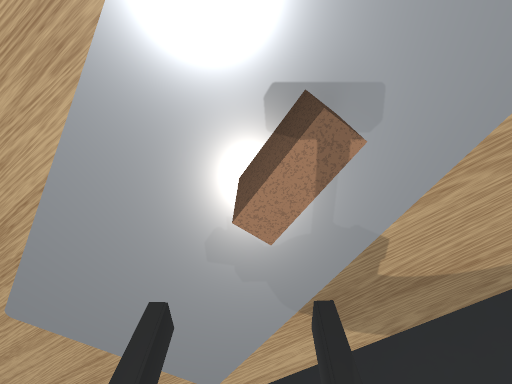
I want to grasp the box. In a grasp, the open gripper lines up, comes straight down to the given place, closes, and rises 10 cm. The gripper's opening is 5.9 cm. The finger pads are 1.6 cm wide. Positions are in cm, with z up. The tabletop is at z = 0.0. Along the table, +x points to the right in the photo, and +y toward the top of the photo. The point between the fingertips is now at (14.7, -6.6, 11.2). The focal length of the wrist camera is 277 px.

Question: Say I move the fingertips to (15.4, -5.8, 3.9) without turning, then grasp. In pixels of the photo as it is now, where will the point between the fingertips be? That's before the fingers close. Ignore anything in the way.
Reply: (258, 208)

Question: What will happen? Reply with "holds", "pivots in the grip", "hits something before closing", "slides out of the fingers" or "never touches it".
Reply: holds
